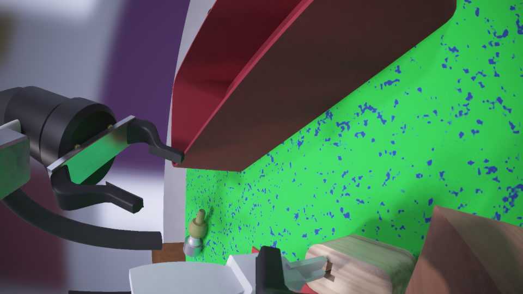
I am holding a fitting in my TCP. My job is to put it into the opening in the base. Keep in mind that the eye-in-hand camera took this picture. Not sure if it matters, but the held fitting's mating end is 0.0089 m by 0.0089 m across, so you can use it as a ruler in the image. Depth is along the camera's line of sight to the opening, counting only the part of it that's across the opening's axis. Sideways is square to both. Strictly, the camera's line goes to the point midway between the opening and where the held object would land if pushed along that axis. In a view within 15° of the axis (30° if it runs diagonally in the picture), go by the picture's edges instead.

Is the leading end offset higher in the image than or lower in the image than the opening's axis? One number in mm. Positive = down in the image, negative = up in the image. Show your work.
Leading end at (321, 264), opening at (328, 270)
Gap along the axis ≈ 6.0 mm
Pushed straight in, it lands at (329, 261)
Its miss has a component of 7.8 px up in the image
Scale that way ≈ 2.02 px/mm
Offset = 7.8 / 2.02 = 3.9 mm
So: -3.9
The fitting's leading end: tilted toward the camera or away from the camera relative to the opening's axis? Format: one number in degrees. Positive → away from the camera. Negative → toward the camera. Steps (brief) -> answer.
Leading end at (321, 264)
50 mm back along its center line: (220, 283)
If it were straight, that would be at (218, 292)
The difference has a component of 3.0 px toward the camera
At about 1.19 px/mm, that's 3.0 / 1.19 = 2.5 mm
Its back end leans asin(2.5 / 50) = 3° that way, so its leading end points away from the camera
So: 3
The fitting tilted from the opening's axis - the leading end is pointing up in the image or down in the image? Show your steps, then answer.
Leading end at (321, 264)
50 mm back along its center line: (220, 283)
If it were straight, that would be at (218, 292)
The difference has a component of 7.9 px up in the image
At about 2.95 px/mm, that's 7.9 / 2.95 = 2.7 mm
Its back end leans asin(2.7 / 50) = 3° that way, so its leading end points down in the image
So: Down
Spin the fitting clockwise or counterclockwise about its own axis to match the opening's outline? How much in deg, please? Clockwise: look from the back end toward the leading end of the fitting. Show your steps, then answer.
Across its leading end, its midline runs from (315, 258) to (327, 270)
Matched to the opening, that would run from (314, 261) to (328, 268)
So it's rolled about 18° clockwise
So: Counterclockwise, 18°
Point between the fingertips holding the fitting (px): (260, 270)
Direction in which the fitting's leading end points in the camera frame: [0.80, 0.18, 0.57]
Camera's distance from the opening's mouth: 11.8 cm
